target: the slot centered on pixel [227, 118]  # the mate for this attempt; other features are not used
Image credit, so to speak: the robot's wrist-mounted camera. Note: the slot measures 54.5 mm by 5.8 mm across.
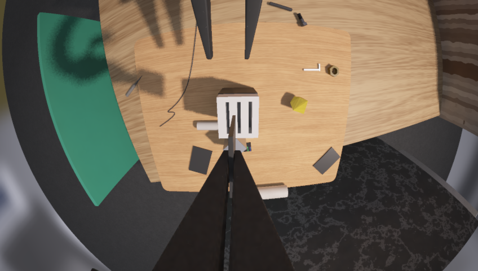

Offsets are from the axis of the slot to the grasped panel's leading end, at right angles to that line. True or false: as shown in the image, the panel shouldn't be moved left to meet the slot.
False

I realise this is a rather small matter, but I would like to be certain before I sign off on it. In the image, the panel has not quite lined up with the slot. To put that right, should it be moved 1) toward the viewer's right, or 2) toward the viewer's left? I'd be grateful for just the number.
2

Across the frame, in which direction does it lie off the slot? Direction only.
right

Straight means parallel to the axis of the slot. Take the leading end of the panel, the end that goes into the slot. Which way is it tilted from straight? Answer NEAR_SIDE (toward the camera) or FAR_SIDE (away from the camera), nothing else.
FAR_SIDE

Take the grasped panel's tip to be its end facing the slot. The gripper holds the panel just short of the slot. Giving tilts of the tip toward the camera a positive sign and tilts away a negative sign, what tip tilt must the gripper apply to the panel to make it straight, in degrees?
+4.1°

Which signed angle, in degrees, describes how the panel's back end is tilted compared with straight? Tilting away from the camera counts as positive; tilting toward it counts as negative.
-4.1°

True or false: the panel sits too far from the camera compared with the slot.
False

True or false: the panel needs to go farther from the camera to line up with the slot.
True

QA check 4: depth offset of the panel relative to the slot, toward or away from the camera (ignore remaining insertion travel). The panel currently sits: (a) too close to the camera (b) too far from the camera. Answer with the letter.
a
